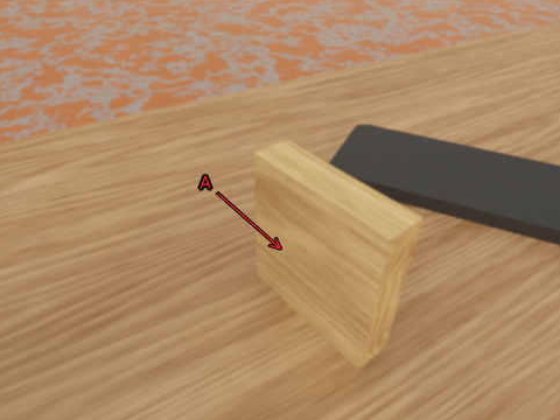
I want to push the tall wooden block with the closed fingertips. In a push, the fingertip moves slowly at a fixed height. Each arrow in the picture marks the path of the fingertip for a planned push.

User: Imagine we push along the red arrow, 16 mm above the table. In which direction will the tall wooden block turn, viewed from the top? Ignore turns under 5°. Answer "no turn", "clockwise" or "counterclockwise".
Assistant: no turn
